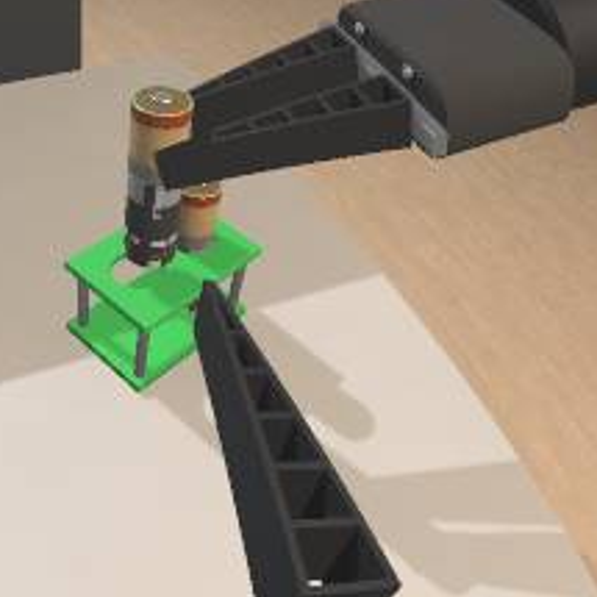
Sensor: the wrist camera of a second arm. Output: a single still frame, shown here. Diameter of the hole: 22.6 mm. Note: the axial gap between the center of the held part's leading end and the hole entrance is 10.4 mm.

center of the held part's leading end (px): (149, 250)
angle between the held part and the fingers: 71.1°
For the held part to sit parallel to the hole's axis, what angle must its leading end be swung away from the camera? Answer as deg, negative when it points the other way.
0.0
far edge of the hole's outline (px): (138, 251)
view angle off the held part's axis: 47.5°
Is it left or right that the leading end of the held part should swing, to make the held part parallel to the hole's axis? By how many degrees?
0.0°
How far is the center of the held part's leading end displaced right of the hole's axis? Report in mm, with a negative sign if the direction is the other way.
+4.4
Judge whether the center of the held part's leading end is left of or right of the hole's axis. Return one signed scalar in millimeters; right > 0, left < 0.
+4.4
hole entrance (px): (137, 269)
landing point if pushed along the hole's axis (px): (147, 269)
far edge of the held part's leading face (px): (150, 233)
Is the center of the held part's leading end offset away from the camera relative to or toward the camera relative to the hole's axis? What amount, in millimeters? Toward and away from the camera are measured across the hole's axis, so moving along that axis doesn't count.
away, 0.7 mm
